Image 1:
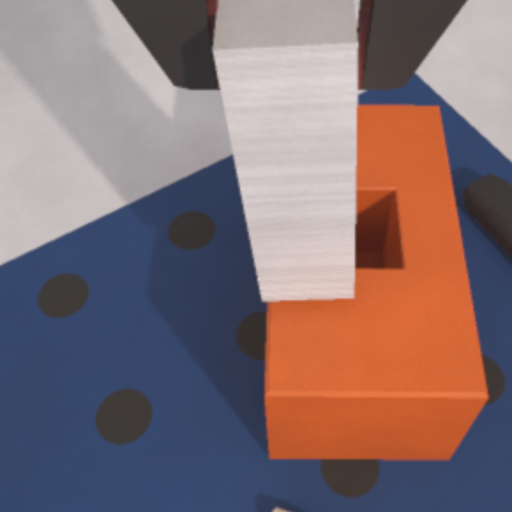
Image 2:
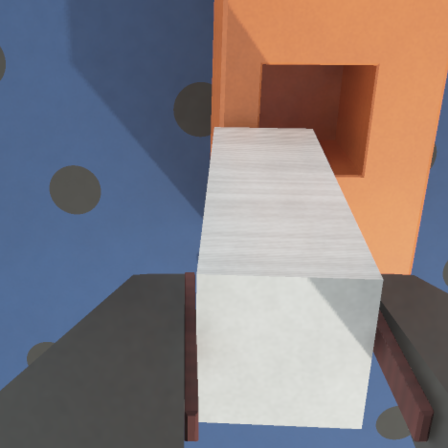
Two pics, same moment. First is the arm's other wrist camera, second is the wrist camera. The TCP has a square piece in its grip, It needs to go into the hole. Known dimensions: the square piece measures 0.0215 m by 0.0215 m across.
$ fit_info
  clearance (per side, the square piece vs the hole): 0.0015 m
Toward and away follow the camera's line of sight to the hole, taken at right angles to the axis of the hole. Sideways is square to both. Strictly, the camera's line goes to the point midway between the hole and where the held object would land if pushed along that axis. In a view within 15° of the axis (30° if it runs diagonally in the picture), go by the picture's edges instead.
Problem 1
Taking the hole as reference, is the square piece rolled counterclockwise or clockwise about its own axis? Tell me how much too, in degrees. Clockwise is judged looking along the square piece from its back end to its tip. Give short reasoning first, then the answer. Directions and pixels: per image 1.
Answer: Across its tip, its midline runs from [263, 262] to [351, 259]
Matched to the hole, that would run from [263, 261] to [351, 259]
So it's rolled about 0°
So: 0 degrees

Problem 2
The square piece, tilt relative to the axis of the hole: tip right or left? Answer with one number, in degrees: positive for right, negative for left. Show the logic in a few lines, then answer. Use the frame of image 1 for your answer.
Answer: Tip at [307, 260]
50 mm back along its center line: [295, 116]
If it were straight, that would be at [312, 119]
The difference has a component of 18.2 px left
At about 5.38 px/mm, that's 18.2 / 5.38 = 3.4 mm
Its back end leans asin(3.4 / 50) = 4° that way, so its tip points right
So: 4

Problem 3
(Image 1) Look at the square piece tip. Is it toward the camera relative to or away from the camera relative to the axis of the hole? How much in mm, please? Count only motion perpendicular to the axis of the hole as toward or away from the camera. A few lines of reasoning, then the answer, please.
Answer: Image 1: tip at [307, 260], hole at [351, 226]
Image 2: tip at [260, 175], hole at [314, 122]
Let g be the gap along the axis, d the offset away from image 1's camera, and s the offset to the right in image 1
s ≈ -10.2 mm
In image 1 it looks -9.7 mm out along the axis: 0.57 g + 0.82 d + 0.04 s = -9.7
In image 2 it looks 2.2 mm out along the axis: 0.3 g - 0.67 d + 0.68 s = 2.2
Solving: g = 2.0 mm, d = -12.7 mm
So: Toward, 12.7 mm

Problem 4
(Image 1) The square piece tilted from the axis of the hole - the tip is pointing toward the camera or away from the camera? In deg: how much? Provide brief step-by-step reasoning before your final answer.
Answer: If it were straight, the square piece would be seen about 31° from end-on
It's seen about 32° from end-on
Its back end leans 32 - 31 = 1° away from the camera, so its tip points toward the camera
So: Toward, 1 degree
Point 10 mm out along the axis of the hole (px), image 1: [354, 203]
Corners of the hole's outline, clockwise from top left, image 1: [303, 188], [395, 188], [404, 268], [304, 267]
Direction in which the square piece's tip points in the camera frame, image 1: [0.07, 0.61, 0.79]
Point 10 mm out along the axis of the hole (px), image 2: [323, 133]
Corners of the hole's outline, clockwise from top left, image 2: [262, 64], [377, 65], [362, 175], [256, 174]
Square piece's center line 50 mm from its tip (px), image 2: [272, 267]
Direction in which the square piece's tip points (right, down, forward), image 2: [0.07, -0.43, 0.90]
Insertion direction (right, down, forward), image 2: [0.00, -0.45, 0.89]
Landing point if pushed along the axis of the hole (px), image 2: [259, 172]
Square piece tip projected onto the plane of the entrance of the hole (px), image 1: [307, 265]
